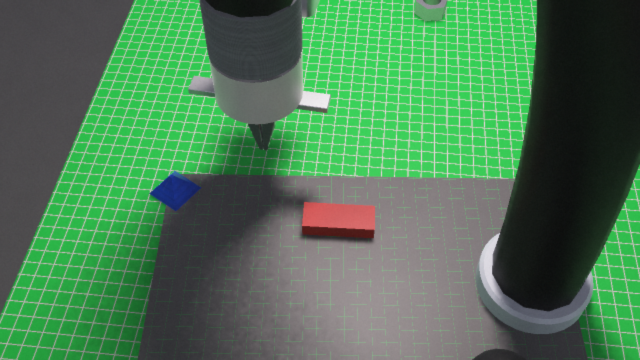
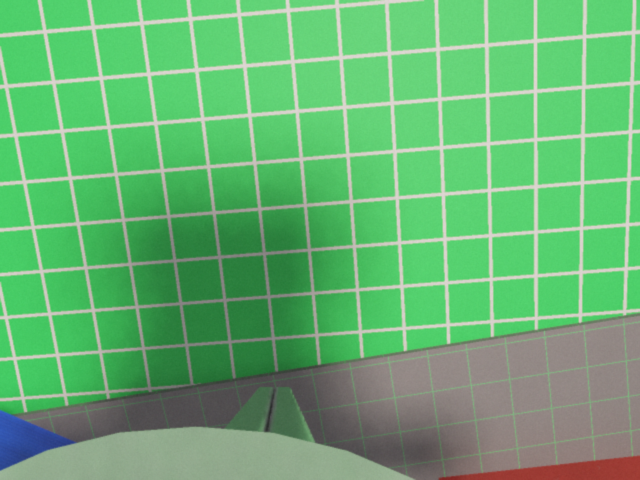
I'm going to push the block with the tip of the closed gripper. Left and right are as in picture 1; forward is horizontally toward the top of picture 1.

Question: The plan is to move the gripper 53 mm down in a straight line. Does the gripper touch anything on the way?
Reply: Yes.
